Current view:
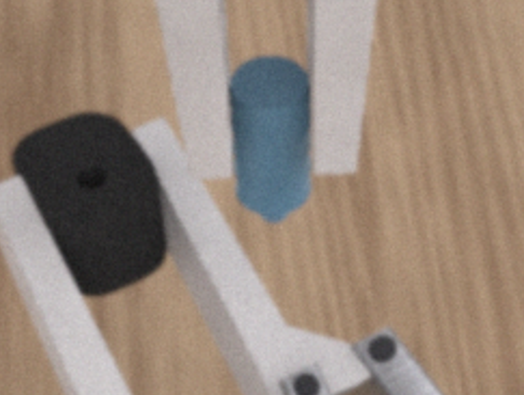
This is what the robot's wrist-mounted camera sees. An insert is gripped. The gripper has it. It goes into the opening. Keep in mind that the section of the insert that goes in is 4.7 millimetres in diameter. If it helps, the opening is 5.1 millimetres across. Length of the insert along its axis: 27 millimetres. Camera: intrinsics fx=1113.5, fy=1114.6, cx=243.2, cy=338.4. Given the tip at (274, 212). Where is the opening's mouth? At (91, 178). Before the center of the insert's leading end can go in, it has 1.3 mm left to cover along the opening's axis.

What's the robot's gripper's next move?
Tilt the insert's back end 3° farther from the camera, pivoting on its tip. Shift the insert 29 mm left and 14 mm farther from the camera. Then guide it straight in.
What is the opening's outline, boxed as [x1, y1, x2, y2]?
[76, 167, 107, 189]
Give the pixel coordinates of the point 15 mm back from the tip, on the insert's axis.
(271, 145)
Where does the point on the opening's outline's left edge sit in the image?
(76, 180)
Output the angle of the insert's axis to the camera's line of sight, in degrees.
41
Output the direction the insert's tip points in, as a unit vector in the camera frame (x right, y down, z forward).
[0.05, 0.57, 0.82]
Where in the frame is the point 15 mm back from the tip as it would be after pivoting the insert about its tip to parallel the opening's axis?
(271, 142)
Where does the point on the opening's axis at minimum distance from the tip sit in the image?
(90, 172)
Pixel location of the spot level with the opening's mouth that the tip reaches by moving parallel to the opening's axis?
(274, 218)
